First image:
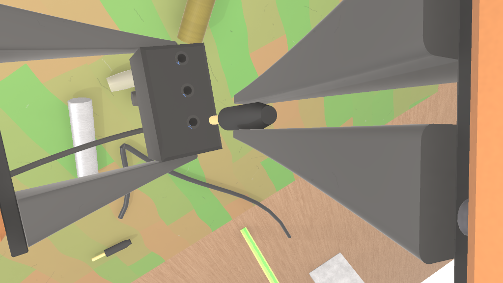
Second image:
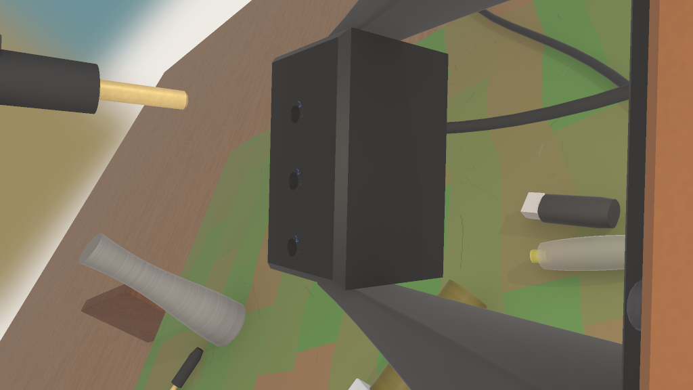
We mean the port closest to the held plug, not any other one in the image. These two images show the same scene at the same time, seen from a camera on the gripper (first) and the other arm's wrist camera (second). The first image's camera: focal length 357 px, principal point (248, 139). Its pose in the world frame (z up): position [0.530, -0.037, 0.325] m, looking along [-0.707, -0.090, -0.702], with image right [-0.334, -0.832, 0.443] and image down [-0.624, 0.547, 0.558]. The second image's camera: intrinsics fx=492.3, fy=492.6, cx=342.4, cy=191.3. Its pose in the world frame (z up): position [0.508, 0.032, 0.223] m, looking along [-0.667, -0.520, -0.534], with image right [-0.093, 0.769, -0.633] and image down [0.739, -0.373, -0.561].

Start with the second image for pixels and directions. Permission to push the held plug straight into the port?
Yes. It's lined up and straight, so slide it straight in.
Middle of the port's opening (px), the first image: (193, 122)
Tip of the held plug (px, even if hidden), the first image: (212, 120)
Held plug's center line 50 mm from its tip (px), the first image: (267, 115)
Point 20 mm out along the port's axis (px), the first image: (206, 120)
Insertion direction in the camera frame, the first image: [-0.46, -0.01, 0.89]
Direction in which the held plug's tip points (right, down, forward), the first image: [-0.46, -0.01, 0.89]
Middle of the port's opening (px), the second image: (295, 114)
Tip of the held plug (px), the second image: (186, 100)
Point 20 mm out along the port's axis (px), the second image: (219, 104)
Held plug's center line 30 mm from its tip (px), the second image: (21, 79)
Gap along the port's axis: 27.8 mm
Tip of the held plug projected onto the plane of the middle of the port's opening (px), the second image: (295, 114)
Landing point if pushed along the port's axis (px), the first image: (193, 121)
